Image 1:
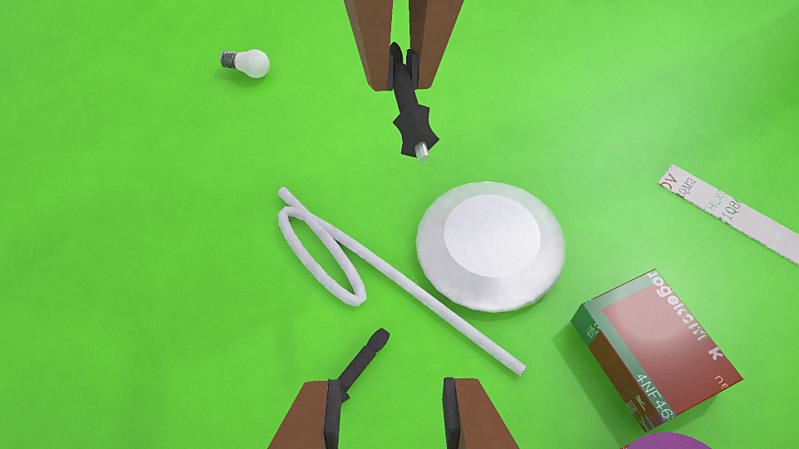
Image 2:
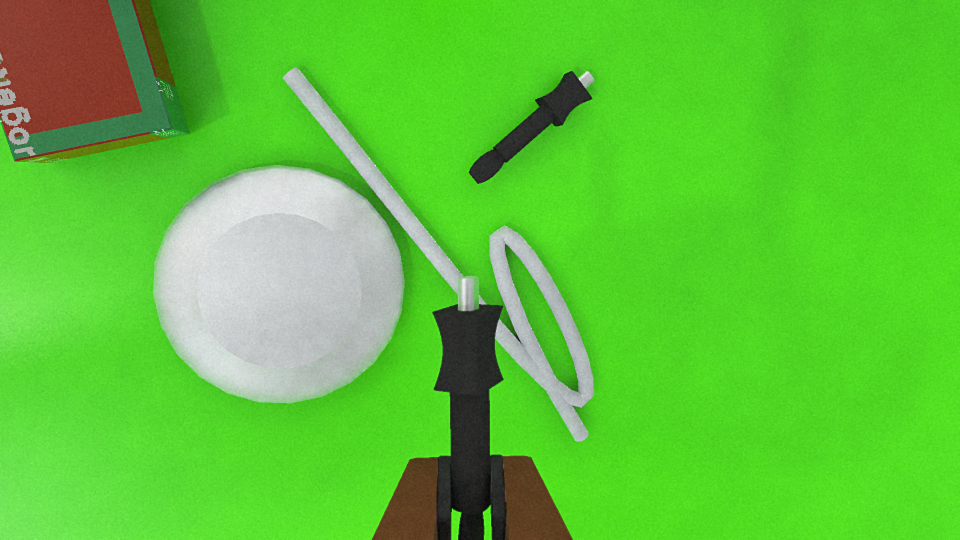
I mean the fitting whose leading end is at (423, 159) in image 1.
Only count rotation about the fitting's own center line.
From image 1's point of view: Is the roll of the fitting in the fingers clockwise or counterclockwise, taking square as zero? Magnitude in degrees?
clockwise, 25.2 deg
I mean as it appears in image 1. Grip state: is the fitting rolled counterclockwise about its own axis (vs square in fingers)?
no
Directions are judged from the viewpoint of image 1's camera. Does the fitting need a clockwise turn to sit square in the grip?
no
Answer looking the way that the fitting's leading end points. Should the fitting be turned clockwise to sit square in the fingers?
yes
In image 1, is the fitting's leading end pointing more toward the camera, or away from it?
toward
